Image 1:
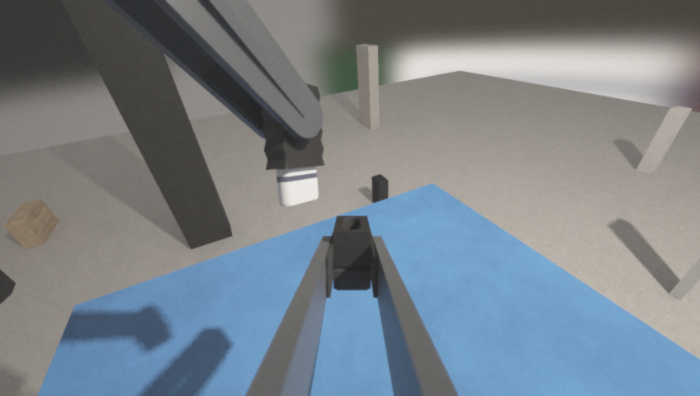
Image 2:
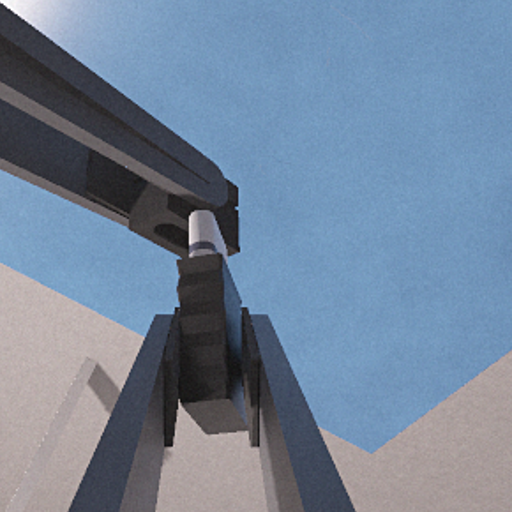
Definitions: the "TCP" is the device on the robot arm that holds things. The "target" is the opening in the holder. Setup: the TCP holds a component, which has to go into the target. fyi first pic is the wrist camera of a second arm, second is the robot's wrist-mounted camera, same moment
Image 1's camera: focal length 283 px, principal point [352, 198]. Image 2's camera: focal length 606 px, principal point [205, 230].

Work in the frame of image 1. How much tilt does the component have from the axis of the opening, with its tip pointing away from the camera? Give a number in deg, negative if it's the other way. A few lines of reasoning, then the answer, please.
If it were straight, the component would be seen about 81° from end-on
It's seen about 81° from end-on
Its back end leans 81 - 81 = 0°
Answer: 0

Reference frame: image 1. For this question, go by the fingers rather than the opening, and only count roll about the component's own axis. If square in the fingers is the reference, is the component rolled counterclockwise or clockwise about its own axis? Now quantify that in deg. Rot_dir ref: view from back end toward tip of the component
counterclockwise, 13°

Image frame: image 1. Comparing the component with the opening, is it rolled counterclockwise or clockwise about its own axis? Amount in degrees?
clockwise, 29°

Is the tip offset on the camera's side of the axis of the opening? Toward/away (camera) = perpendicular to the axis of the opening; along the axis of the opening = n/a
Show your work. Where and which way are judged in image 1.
Image 1: tip at [300, 201], opening at [352, 223]
Image 2: tip at [208, 233], opening at [185, 241]
Let g be the gap along the axis, d the offset away from image 1's camera, and s the offset to the right in image 1
s ≈ -21.6 mm
In image 1 it looks 8.4 mm out along the axis: 0.97 g + 0.24 d + 0.02 s = 8.4
In image 2 it looks 5.5 mm across the axis (right is positive): 0.76 d - 0.65 s = 5.5
Solving: g = 11.9 mm, d = -11.2 mm
Answer: yes

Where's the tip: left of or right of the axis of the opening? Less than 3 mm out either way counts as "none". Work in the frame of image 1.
left

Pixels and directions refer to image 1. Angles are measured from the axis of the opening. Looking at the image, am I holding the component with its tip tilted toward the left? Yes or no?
No

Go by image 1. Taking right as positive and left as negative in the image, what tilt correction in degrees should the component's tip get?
-3°

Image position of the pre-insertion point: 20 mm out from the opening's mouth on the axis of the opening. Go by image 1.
[352, 178]

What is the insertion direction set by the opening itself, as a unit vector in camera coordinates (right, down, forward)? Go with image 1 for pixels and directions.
[0.00, 0.99, 0.15]

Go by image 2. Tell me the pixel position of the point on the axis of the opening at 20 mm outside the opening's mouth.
[184, 305]

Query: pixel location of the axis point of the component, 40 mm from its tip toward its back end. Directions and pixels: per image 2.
[216, 396]

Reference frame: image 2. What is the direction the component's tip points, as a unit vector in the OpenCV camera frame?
[-0.04, -0.83, 0.56]

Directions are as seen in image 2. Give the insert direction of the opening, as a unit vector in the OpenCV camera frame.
[0.00, -0.85, 0.53]

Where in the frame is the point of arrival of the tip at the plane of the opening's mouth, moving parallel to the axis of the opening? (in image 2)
[208, 192]

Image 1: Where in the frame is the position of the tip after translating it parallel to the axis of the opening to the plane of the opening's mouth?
[300, 230]
